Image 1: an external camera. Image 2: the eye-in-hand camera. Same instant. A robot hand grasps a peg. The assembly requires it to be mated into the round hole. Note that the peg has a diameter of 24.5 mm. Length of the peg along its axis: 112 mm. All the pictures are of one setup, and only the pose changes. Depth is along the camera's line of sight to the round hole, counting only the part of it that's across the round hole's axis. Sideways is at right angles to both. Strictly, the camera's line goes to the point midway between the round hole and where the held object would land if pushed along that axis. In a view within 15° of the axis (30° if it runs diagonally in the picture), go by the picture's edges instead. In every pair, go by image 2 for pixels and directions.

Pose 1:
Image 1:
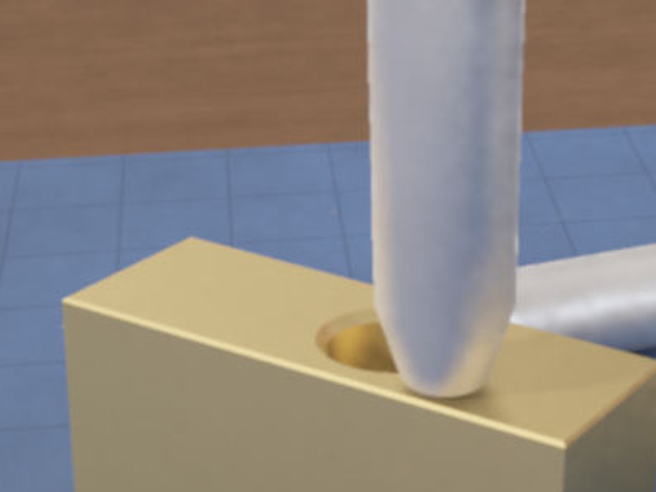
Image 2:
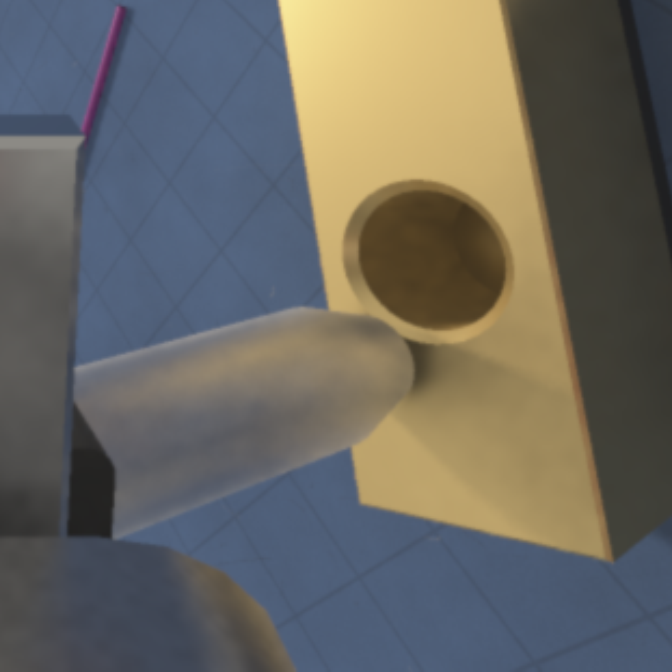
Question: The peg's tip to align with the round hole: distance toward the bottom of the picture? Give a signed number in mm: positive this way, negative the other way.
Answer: -14
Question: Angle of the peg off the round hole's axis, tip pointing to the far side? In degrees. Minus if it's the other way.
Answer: -8
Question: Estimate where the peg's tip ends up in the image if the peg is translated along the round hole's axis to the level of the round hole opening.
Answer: [379, 355]

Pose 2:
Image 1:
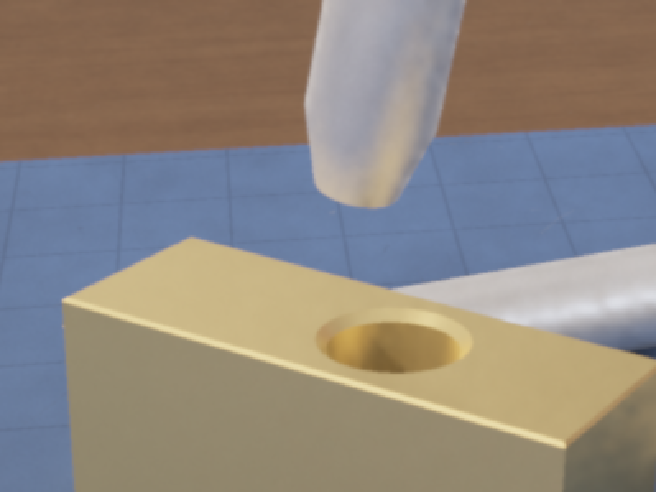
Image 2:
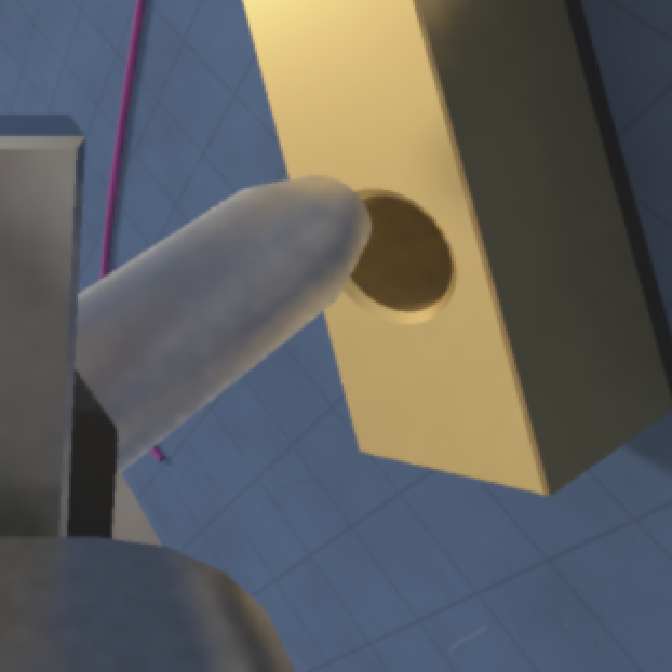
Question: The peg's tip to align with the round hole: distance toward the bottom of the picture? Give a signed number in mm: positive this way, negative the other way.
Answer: +11
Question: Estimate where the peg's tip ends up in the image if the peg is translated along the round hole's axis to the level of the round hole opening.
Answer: [409, 185]

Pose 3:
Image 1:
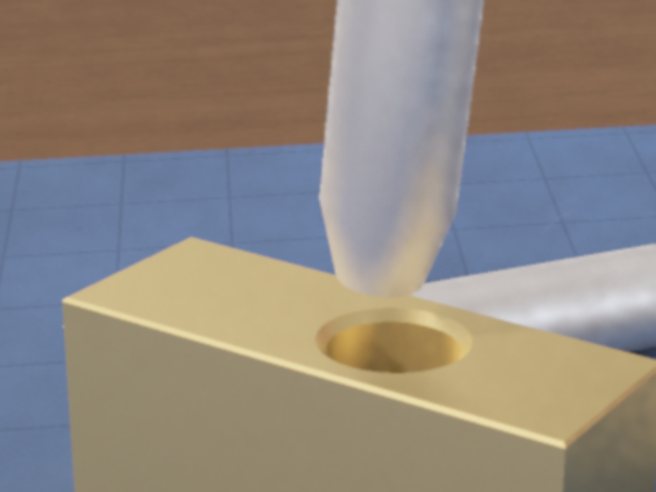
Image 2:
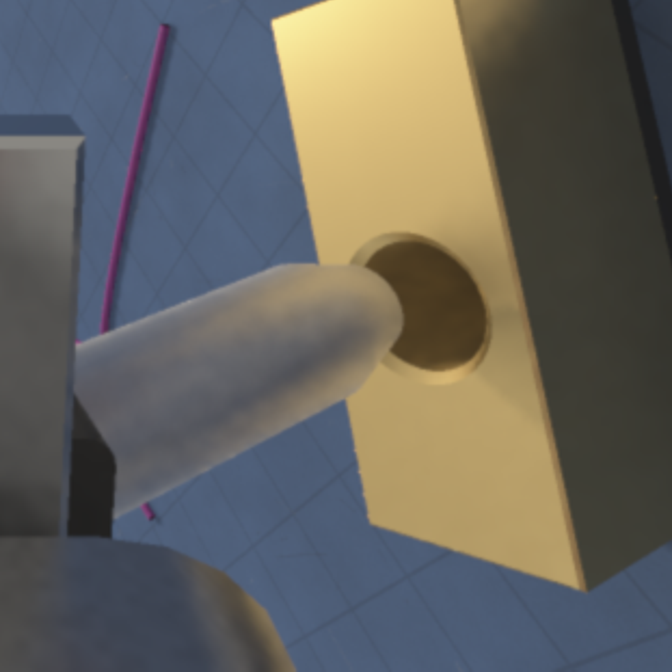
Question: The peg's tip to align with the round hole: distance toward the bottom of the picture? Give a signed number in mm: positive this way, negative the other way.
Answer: +3
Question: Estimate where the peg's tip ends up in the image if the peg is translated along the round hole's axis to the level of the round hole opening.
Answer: [403, 294]

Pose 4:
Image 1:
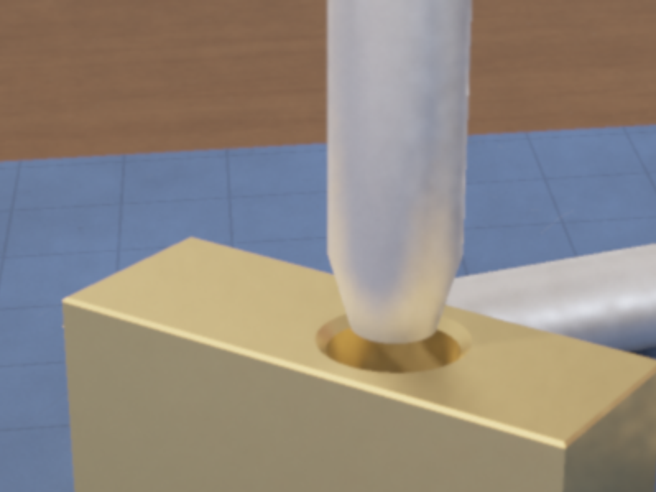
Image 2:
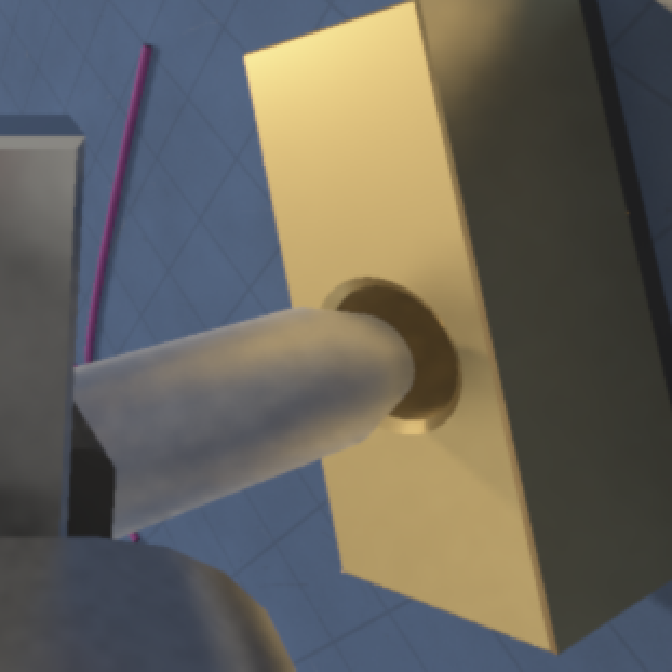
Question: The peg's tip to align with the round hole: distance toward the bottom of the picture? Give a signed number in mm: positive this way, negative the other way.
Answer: 0
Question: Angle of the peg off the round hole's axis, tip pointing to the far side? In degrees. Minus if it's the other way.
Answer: 0
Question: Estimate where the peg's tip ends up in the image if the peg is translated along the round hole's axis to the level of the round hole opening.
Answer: [382, 354]
